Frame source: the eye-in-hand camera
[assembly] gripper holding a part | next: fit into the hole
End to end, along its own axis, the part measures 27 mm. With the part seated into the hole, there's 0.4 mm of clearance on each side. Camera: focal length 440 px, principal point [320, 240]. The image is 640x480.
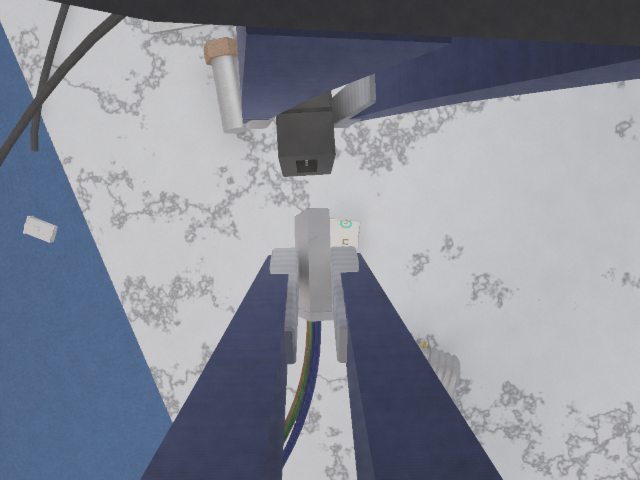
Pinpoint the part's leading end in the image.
[310, 212]

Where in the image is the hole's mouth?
[307, 166]

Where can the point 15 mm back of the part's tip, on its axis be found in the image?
[312, 270]

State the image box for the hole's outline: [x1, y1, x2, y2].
[295, 159, 318, 173]

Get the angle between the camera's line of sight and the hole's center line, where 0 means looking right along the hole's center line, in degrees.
76.7

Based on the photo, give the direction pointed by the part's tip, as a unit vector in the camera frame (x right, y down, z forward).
[-0.03, -1.00, 0.07]

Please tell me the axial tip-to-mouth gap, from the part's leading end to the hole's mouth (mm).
15.6

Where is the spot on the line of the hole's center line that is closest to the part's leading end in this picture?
[310, 219]

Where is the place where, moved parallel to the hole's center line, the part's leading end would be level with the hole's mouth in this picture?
[307, 152]

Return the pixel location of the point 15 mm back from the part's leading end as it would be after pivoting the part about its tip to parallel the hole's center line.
[314, 270]

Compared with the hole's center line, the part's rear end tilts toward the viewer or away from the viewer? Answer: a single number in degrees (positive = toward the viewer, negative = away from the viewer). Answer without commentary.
-0.1

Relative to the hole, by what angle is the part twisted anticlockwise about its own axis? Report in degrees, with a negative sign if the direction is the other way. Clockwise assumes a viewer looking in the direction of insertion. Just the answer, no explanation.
-13.7

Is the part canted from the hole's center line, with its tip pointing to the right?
yes

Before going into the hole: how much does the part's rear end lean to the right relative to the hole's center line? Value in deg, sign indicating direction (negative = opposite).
-2.2

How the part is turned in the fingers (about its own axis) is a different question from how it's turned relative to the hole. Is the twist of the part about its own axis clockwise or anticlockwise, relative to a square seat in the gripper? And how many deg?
14.8° clockwise

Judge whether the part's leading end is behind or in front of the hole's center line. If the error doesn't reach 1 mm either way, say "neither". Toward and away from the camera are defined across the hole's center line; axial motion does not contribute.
in front

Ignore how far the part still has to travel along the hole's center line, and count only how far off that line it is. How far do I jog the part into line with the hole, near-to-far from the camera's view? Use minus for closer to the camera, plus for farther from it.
+15.8 mm
